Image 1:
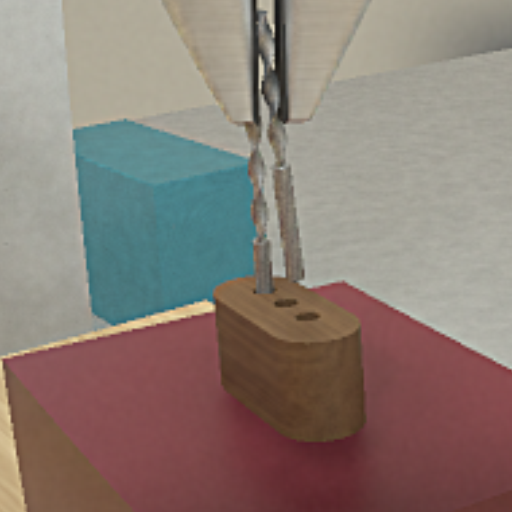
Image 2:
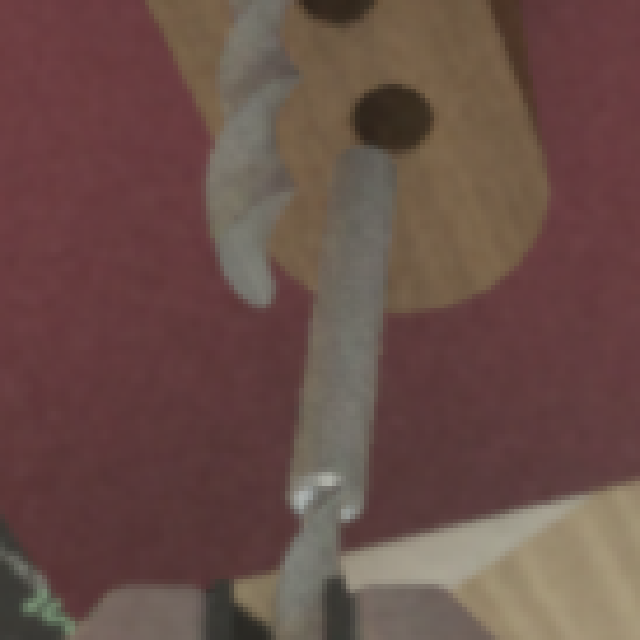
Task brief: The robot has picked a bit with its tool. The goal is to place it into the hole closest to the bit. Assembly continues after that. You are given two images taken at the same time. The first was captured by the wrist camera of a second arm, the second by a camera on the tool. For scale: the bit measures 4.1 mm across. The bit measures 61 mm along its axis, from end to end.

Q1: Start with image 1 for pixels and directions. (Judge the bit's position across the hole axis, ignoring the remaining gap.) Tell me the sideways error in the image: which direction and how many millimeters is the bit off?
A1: Left, 2.0 mm
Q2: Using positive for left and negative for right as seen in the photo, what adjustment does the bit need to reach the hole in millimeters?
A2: -2.0 mm
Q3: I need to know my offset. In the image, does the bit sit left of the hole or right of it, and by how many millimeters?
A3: Left of it, 2.0 mm
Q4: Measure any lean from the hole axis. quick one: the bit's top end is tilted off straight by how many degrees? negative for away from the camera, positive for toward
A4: +9°
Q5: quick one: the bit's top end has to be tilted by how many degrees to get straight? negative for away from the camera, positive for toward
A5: -9°
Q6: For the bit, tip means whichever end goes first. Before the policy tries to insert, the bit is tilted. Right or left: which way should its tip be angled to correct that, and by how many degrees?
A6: Left, 4 degrees
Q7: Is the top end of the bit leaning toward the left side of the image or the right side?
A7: Left side
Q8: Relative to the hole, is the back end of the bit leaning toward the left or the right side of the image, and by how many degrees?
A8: Toward the left side, 4 degrees
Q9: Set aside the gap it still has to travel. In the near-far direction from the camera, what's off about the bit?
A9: It's too far from the camera.
